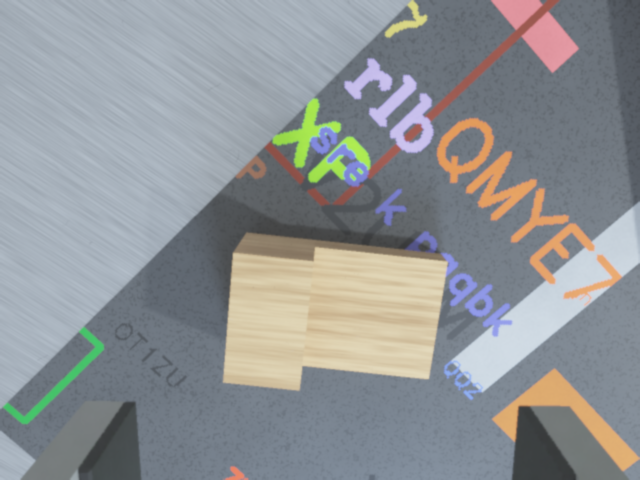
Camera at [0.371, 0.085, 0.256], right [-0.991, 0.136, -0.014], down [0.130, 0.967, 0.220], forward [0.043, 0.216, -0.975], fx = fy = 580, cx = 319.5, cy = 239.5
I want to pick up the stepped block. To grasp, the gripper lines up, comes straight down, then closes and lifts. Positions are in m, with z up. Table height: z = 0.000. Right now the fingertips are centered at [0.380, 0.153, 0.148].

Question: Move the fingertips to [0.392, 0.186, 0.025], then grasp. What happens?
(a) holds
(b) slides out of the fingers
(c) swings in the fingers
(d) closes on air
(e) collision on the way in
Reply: a

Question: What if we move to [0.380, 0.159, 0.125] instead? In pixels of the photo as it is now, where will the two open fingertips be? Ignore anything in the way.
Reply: [173, 415] and [486, 418]

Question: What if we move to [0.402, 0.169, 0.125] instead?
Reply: [97, 461] and [403, 464]

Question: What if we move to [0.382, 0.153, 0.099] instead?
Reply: [184, 351] and [453, 353]
